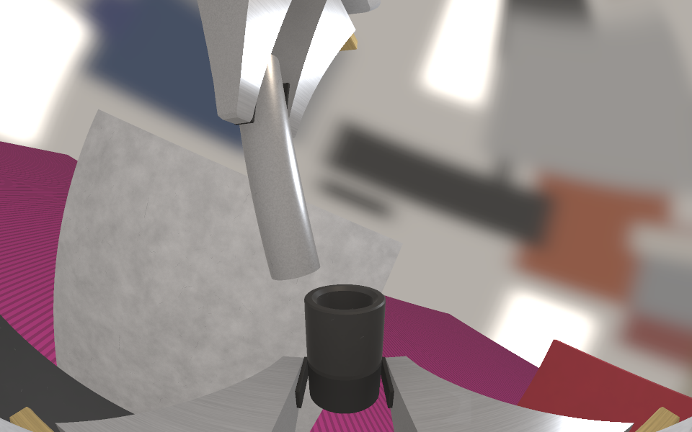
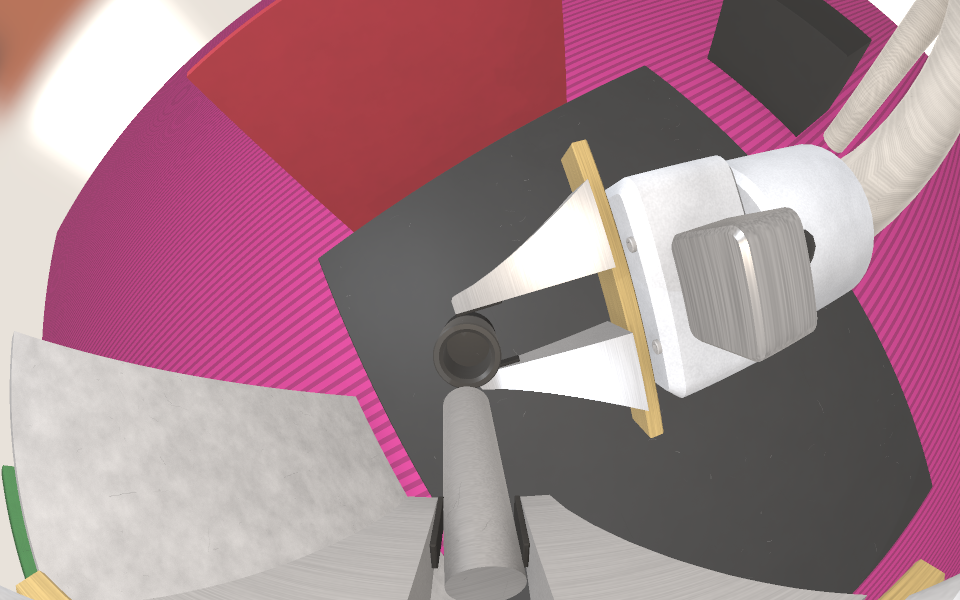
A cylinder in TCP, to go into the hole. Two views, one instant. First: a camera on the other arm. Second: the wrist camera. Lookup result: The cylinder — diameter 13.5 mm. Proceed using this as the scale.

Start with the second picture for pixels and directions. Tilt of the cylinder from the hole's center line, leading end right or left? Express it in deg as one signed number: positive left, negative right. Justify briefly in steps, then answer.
Leading end at [466, 406]
50 mm back along its center line: [481, 546]
If it were straight, that would be at [458, 508]
The difference has a component of 26.9 px right
At about 5.81 px/mm, that's 26.9 / 5.81 = 4.6 mm
Its rear end leans asin(4.6 / 50) = 5° that way, so its leading end points left
Final answer: +5
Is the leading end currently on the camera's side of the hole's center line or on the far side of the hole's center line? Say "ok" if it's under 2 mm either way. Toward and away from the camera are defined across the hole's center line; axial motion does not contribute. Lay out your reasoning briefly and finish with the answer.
The second picture: leading end at [466, 406], hole at [466, 356]
The first picture: leading end at [295, 271], hole at [345, 296]
Let g be the gap along the axis, d the offset away from the second picture's camera, and s the offset to the right in the second picture
s ≈ 1.1 mm
In the second picture it looks 14.5 mm out along the axis: 0.23 g + 0.97 d - 0.02 s = 14.5
In the first picture it looks 6.3 mm out along the axis: 0.93 g + 0.14 d - 0.33 s = 6.3
Solving: g = 5.1 mm, d = 13.8 mm
Final answer: Far side
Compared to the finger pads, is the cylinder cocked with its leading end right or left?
Left
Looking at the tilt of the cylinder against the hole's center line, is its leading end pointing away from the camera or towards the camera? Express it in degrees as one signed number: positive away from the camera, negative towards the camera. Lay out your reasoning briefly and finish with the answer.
If it were straight, the cylinder would be seen about 21° from end-on
It's seen about 32° from end-on
Its rear end leans 32 - 21 = 11° away from the camera, so its leading end points towards the camera
Final answer: -11
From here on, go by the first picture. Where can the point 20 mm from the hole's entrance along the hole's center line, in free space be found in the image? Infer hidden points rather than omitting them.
[345, 217]
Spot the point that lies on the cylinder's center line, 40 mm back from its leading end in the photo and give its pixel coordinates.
[264, 125]
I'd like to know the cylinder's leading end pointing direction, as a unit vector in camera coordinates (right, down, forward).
[0.21, 0.98, 0.05]
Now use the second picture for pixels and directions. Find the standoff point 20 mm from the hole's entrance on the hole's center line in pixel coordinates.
[464, 375]
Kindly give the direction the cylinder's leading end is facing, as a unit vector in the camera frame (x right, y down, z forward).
[-0.08, -0.25, 0.97]
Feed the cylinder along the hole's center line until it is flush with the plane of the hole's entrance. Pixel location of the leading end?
[466, 400]
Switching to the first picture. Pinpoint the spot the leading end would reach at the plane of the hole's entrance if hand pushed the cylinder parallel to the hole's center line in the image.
[296, 289]
